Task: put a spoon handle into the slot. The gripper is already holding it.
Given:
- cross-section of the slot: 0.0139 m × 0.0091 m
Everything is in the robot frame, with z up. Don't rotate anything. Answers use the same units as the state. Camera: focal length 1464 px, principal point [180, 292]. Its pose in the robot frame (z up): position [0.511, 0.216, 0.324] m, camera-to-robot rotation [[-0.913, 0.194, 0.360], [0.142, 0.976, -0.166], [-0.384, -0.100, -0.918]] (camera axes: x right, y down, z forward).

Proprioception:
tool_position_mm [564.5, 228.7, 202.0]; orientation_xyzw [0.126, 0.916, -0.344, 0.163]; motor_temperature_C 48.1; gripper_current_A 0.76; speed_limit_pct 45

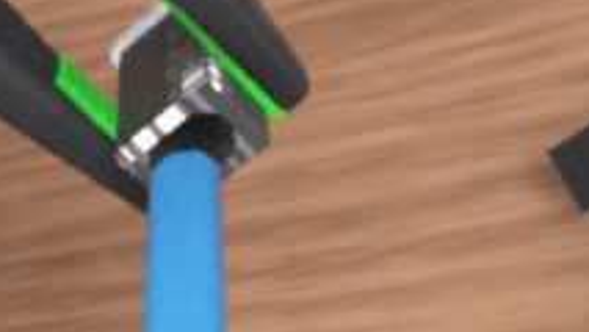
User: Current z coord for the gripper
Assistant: 202.0 mm
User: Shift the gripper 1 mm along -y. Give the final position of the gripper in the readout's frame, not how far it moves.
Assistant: [564.5, 227.7, 202.0]
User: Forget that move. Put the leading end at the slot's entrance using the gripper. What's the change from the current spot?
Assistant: [0.8, -3.0, -5.7]
